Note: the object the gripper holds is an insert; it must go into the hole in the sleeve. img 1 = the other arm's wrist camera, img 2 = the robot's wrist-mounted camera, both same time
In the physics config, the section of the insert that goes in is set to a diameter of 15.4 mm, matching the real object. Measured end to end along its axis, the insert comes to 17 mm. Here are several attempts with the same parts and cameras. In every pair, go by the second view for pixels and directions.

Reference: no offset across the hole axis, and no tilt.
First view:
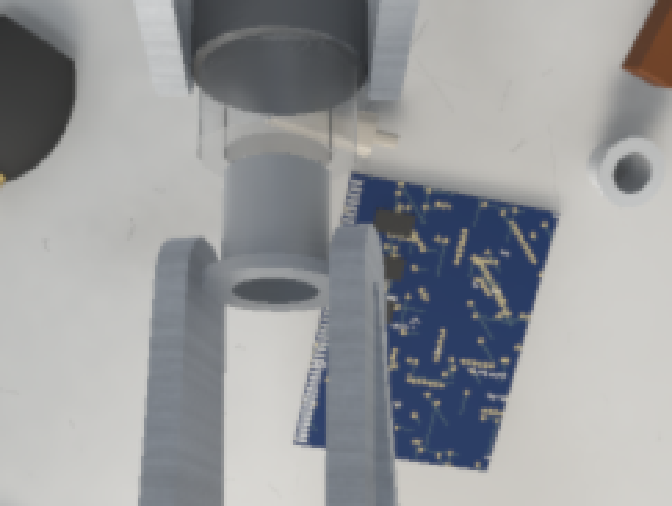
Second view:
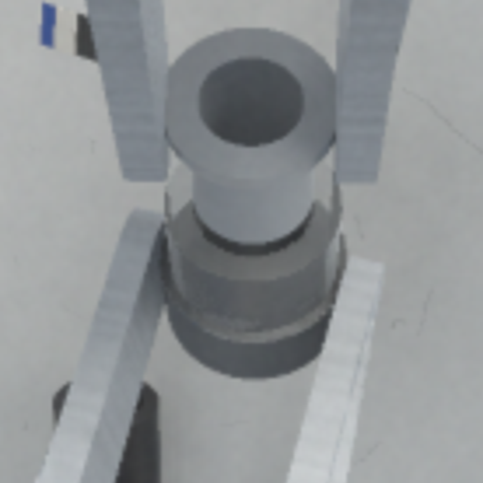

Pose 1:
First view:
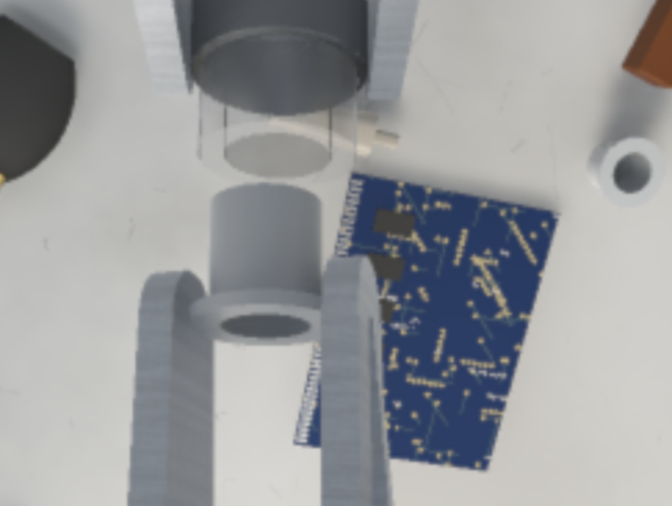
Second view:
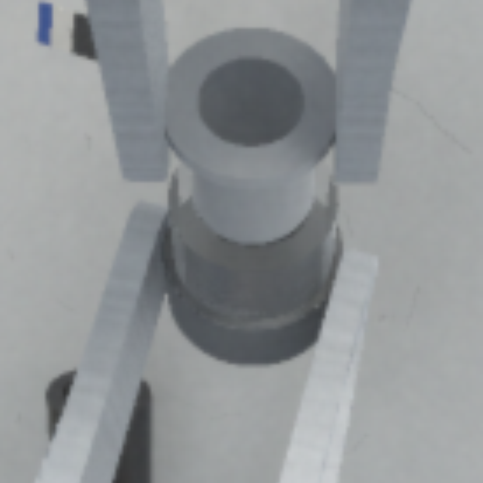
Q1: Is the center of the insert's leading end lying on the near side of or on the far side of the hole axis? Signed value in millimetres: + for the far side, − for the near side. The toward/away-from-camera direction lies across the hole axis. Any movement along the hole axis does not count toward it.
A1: -5.5
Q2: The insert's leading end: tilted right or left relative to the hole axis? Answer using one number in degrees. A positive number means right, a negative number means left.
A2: 1
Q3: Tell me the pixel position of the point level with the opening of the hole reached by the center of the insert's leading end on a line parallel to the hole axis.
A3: (252, 233)

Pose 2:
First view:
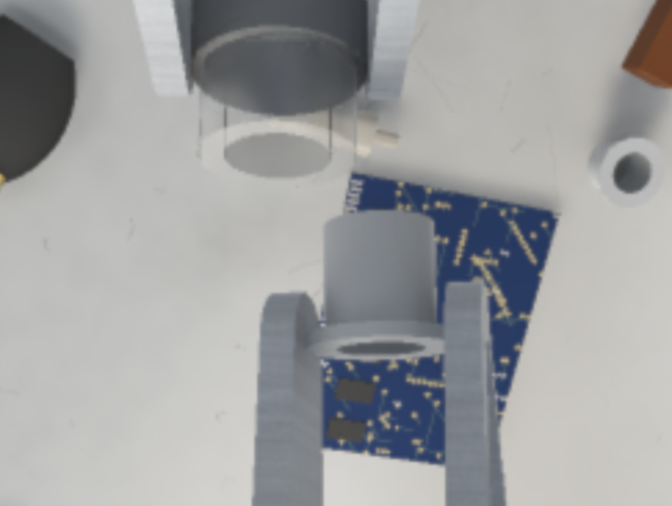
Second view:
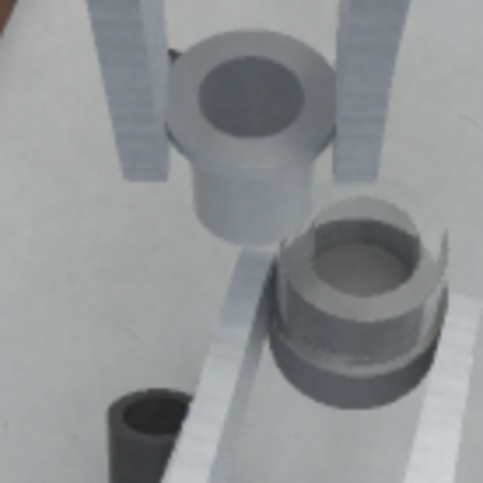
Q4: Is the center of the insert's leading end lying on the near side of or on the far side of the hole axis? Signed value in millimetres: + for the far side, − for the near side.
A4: -1.2
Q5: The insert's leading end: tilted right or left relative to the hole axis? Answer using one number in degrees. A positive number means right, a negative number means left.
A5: 0
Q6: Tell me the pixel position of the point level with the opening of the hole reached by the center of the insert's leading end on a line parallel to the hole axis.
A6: (254, 248)

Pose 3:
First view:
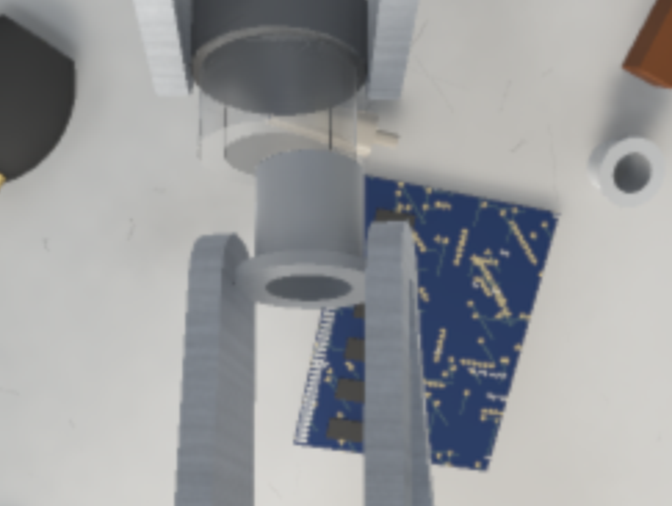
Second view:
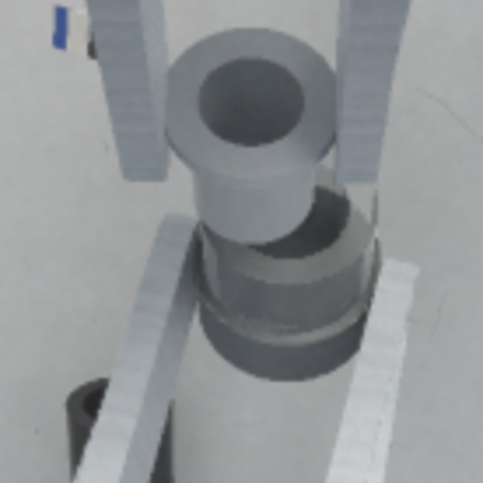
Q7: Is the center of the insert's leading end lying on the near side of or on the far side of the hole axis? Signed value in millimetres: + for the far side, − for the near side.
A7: 0.5
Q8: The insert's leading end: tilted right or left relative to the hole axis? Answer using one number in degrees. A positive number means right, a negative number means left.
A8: 0
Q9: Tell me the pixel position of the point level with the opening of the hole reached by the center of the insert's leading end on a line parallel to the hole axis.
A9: (253, 202)

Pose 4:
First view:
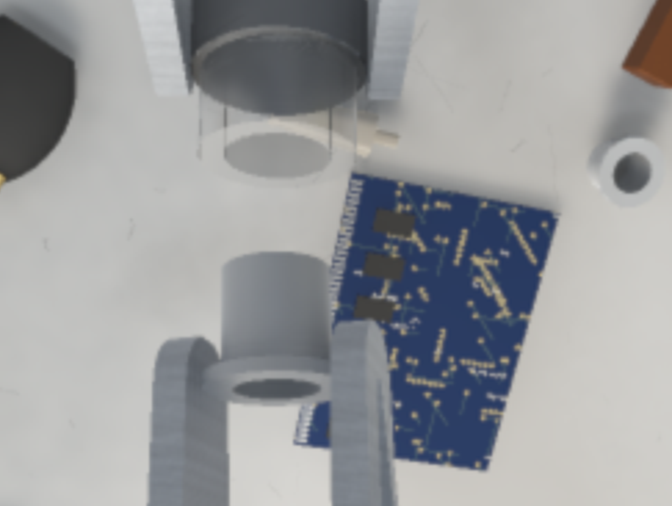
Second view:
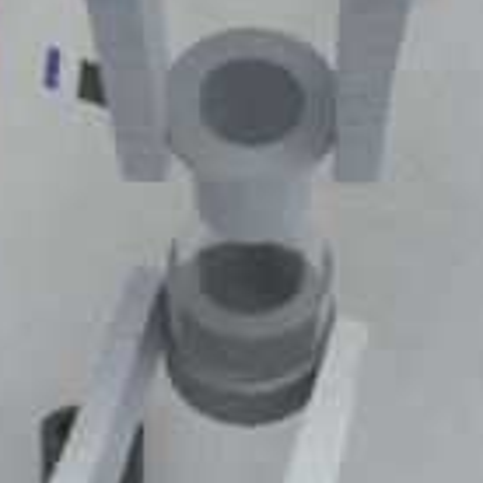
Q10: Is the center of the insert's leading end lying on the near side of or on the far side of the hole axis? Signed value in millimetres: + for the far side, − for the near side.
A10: 0.0
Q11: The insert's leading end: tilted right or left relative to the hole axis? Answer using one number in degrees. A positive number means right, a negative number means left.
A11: 2
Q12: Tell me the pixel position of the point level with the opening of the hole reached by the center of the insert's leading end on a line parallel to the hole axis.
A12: (250, 265)

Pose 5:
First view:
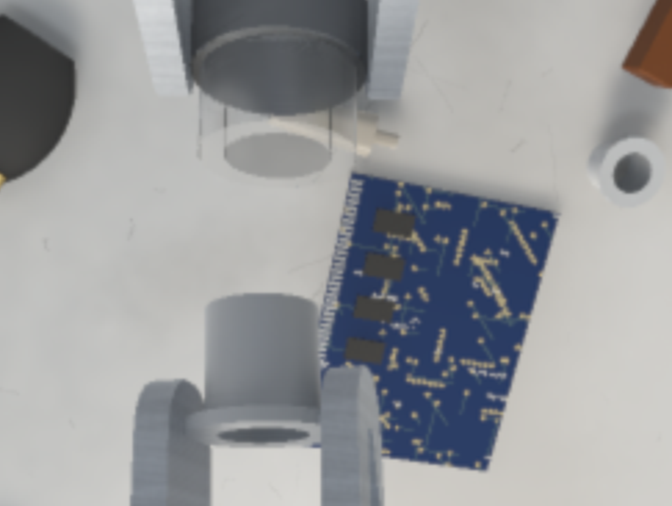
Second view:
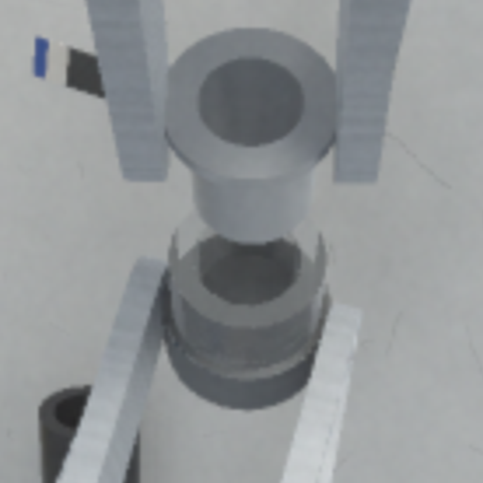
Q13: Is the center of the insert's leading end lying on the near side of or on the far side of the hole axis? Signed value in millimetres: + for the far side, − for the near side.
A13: -5.4
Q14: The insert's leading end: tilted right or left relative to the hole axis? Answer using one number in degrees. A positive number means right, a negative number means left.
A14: 2
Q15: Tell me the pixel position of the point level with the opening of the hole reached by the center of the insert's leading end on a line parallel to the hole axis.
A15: (249, 290)
